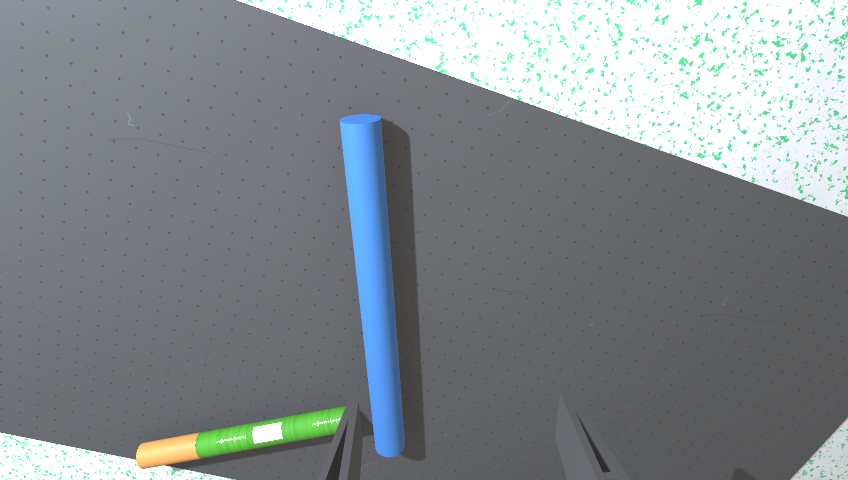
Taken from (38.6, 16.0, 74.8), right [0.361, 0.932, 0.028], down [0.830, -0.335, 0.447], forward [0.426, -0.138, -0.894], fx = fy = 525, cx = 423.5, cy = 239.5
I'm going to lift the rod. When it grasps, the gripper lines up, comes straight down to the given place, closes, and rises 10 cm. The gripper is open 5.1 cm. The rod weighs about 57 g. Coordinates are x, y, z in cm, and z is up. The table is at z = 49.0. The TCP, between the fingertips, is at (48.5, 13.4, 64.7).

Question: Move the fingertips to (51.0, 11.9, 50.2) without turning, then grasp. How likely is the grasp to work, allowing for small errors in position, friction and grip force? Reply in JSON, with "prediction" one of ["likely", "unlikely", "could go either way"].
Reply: {"prediction": "unlikely"}

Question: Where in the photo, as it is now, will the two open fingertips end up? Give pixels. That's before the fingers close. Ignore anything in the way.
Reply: (374, 253) and (470, 251)

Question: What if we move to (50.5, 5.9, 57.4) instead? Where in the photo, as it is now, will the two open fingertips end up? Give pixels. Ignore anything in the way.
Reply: (229, 373) and (350, 368)

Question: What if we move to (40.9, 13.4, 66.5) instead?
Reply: (160, 189) and (469, 180)

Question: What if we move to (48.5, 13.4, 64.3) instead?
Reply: (362, 409) and (552, 402)
